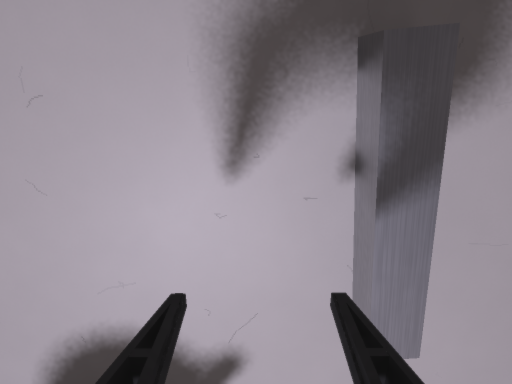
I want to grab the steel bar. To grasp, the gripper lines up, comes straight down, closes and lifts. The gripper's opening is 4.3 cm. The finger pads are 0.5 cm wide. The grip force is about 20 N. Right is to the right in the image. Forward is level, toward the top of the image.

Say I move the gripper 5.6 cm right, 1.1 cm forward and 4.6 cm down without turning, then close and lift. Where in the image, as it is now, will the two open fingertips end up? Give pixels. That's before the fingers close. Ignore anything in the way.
[340, 204] and [443, 204]

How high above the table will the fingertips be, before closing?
0.5 cm

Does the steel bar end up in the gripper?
Yes.

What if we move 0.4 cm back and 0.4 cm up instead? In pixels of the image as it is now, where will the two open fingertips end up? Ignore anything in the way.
[184, 319] and [332, 319]

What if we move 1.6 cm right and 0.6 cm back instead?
[239, 316] and [380, 316]

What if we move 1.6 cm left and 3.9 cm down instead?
[166, 236] and [271, 235]

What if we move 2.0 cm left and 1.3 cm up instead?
[102, 332] and [266, 331]

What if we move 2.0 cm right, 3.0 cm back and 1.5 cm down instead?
[253, 337] and [367, 337]

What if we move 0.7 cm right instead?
[209, 299] and [353, 299]
